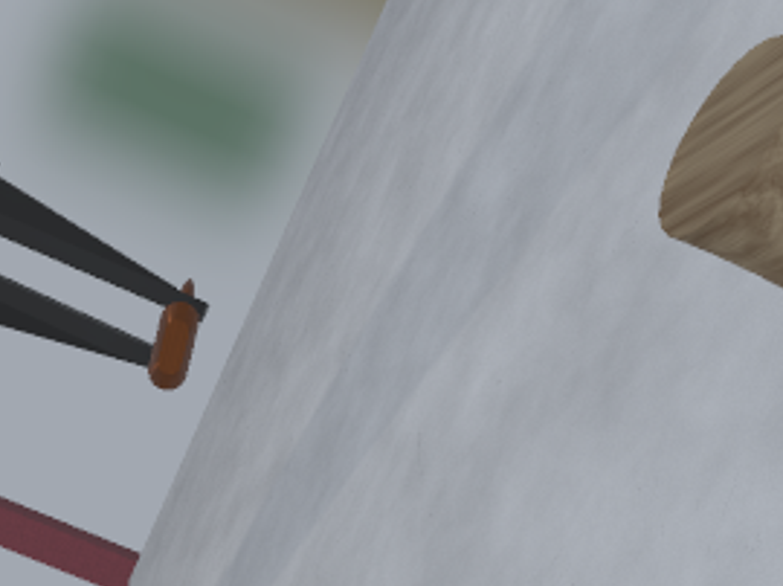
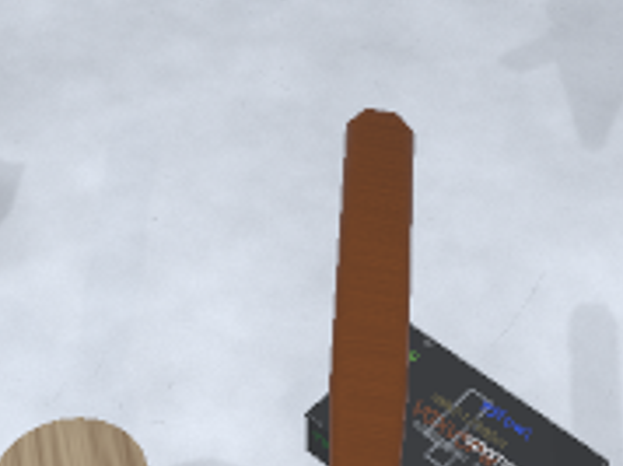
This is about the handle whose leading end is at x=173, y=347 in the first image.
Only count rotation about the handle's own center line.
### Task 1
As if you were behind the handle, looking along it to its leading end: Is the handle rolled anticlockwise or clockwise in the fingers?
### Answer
Clockwise
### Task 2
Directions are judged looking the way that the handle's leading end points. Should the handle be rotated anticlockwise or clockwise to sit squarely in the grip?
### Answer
Anticlockwise
